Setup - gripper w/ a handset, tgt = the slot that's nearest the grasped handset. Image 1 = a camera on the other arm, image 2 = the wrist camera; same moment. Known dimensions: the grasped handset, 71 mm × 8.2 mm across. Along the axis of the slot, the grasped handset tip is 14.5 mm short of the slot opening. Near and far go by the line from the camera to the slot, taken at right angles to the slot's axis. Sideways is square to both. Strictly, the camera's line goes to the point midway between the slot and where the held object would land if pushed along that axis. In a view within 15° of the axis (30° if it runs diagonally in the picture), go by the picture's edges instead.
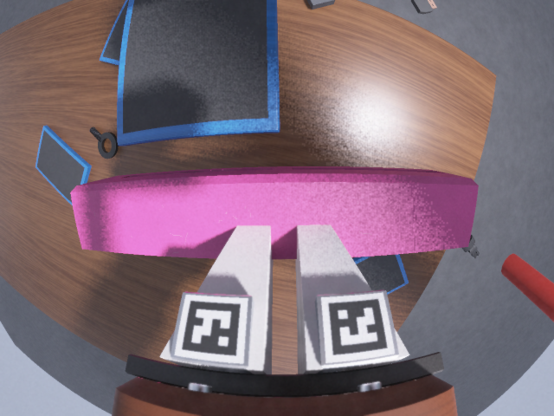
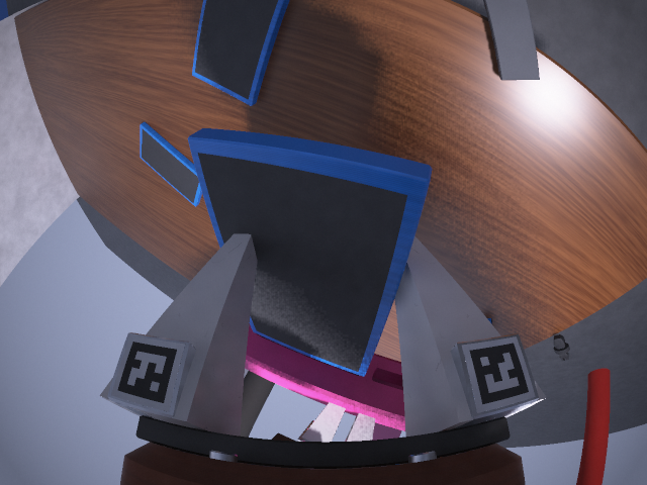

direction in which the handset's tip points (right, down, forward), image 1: [0.02, 0.97, 0.24]
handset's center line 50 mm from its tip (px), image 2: [303, 301]
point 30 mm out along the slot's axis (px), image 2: [305, 327]
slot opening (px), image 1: [190, 172]

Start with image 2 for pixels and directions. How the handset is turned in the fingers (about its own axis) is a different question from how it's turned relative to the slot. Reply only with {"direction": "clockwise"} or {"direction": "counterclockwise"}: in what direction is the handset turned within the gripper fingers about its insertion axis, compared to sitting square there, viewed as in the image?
{"direction": "clockwise"}

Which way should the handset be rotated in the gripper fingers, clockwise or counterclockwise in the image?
Counterclockwise
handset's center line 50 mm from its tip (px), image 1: [193, 26]
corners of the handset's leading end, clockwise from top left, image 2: [259, 322], [368, 365], [363, 376], [253, 331]
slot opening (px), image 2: [308, 349]
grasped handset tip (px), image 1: [191, 137]
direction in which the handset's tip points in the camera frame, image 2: [0.00, 0.72, 0.70]
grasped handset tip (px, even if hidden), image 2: [308, 349]
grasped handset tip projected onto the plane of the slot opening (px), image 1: [193, 172]

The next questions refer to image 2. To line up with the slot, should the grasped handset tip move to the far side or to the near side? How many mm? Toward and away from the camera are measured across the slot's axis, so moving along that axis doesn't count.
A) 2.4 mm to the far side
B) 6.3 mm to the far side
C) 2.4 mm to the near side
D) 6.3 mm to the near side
B

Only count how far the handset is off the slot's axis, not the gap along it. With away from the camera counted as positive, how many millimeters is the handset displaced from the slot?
-6.3 mm

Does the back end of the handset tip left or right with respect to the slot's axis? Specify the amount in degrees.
0°
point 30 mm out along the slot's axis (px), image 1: [188, 103]
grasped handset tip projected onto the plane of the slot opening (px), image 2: [309, 358]

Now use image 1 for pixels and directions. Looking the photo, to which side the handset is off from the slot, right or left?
Right

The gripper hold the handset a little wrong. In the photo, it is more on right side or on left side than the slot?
Right side

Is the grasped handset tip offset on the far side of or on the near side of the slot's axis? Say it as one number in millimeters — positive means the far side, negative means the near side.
-6.2

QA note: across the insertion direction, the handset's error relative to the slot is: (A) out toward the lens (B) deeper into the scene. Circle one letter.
A
